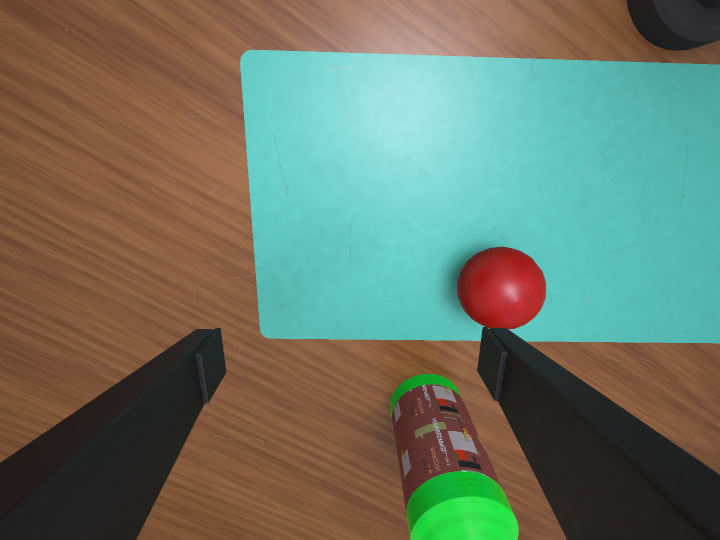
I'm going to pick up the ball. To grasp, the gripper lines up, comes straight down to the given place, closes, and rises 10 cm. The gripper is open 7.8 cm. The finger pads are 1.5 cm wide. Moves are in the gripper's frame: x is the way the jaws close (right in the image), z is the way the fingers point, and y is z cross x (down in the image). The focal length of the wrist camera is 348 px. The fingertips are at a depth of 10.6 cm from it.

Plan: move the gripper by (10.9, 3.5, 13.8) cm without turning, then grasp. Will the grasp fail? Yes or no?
No

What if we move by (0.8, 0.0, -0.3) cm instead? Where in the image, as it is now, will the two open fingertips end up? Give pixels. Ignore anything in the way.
(247, 356) and (509, 354)

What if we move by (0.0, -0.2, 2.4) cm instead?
(246, 310) and (457, 310)

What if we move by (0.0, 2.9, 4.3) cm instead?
(265, 357) and (439, 356)

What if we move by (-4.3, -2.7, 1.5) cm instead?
(92, 251) and (338, 251)

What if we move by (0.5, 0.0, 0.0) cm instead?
(240, 350) and (495, 348)

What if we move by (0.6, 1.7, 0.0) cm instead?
(247, 396) and (490, 394)

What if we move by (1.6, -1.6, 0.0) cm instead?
(273, 302) and (539, 302)

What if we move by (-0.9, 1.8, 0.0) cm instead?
(202, 399) and (446, 397)
